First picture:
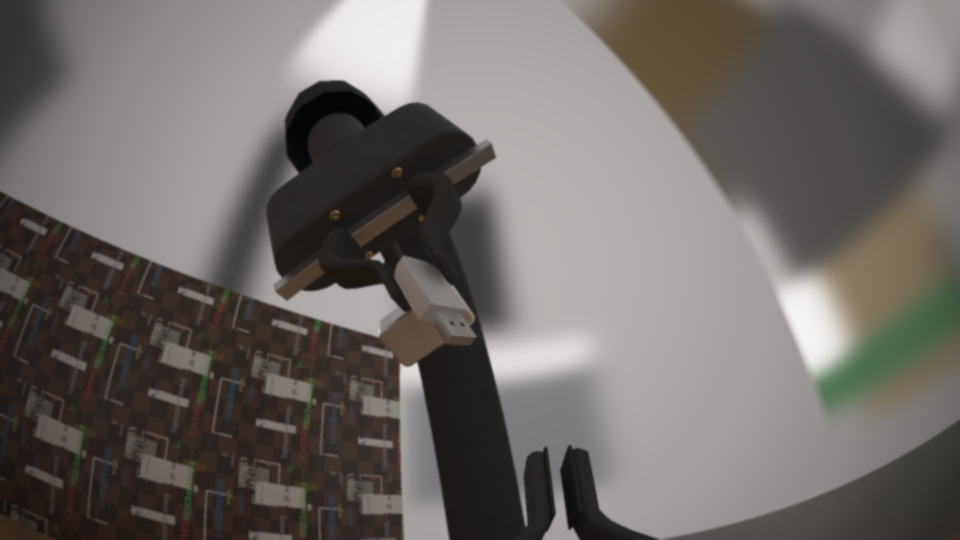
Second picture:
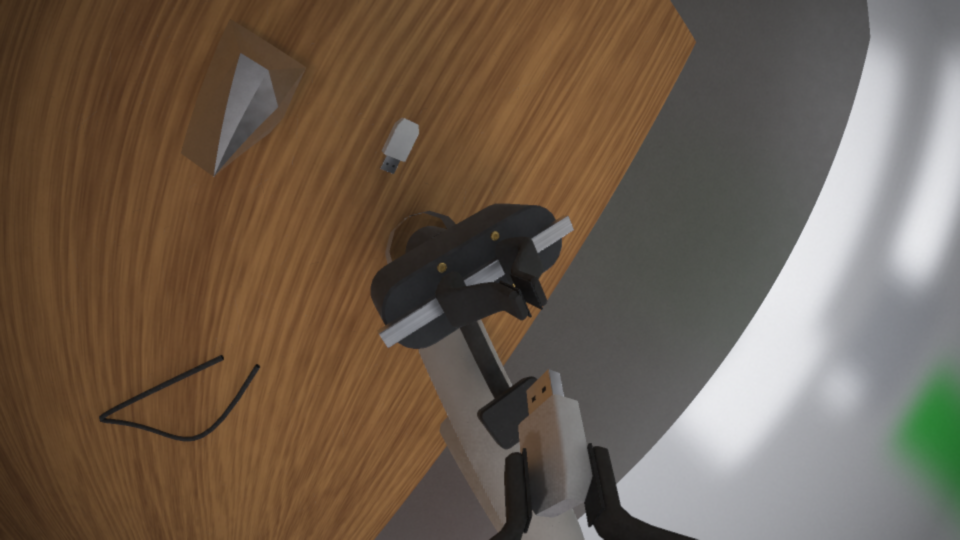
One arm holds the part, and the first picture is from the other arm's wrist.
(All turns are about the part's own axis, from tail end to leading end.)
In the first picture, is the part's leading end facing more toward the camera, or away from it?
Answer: Toward
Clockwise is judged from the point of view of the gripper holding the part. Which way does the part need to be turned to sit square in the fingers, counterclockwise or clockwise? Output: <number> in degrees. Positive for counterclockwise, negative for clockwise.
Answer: 30
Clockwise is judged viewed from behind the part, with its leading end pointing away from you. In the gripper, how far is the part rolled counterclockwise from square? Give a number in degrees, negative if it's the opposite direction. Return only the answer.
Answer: -30
